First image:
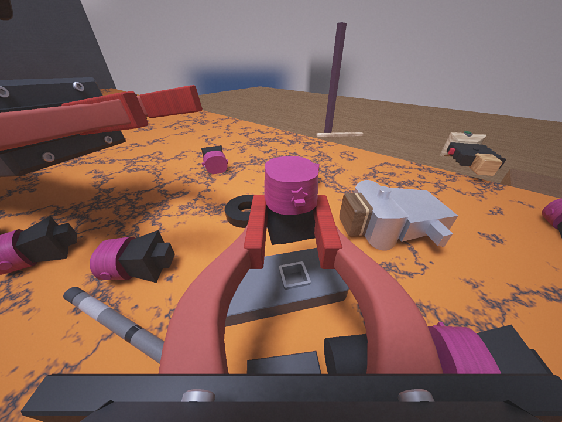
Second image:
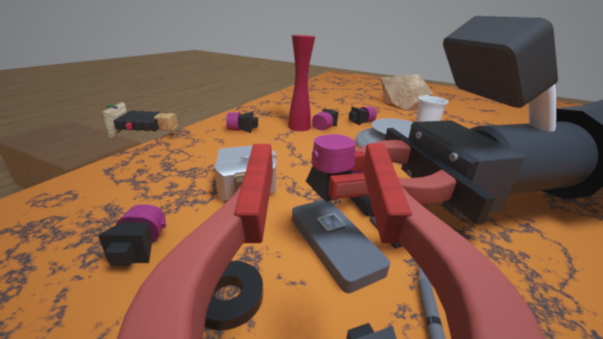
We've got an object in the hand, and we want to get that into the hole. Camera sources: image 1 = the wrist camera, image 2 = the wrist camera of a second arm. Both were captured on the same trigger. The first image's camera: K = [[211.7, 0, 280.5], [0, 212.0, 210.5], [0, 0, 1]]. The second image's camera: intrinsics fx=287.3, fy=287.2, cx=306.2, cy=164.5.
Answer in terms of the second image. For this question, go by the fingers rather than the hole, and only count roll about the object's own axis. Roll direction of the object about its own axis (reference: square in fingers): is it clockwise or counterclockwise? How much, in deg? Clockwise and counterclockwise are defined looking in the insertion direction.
12° counterclockwise
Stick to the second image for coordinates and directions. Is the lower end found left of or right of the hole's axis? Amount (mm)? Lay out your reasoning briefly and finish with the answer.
Lower end at [328, 195], hole at [331, 221]
Gap along the axis ≈ 23.8 mm
Pushed straight in, it lands at [325, 225]
Its miss has a component of 5.0 px left
Scale that way ≈ 1.51 px/mm
Offset = 5.0 / 1.51 = 3.3 mm
Final answer: 3.3 mm left
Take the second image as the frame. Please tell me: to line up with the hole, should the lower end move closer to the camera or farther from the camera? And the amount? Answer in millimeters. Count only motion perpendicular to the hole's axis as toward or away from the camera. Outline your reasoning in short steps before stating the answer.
The second image: lower end at [328, 195], hole at [331, 221]
The first image: lower end at [288, 235], hole at [294, 273]
Let g be the gap along the axis, d the offset away from the second image's camera, and s the offset to the right in the second image
s ≈ -3.3 mm
In the second image it looks 15.4 mm out along the axis: 0.78 g + 0.62 d + 0.01 s = 15.4
In the first image it looks -3.9 mm across the axis (right is positive): 0.95 d - 0.3 s = -3.9
Solving: g = 23.9 mm, d = -5.1 mm
Final answer: 5.1 mm farther
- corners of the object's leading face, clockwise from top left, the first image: [276, 230], [295, 227], [301, 241], [281, 244]
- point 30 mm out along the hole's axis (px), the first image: [296, 233]
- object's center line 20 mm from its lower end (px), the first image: [289, 202]
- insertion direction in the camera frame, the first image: [0.00, 0.80, 0.60]
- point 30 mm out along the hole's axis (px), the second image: [335, 183]
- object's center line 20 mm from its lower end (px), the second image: [332, 167]
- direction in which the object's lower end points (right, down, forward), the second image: [-0.06, 0.88, 0.47]
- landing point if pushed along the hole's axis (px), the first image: [287, 266]
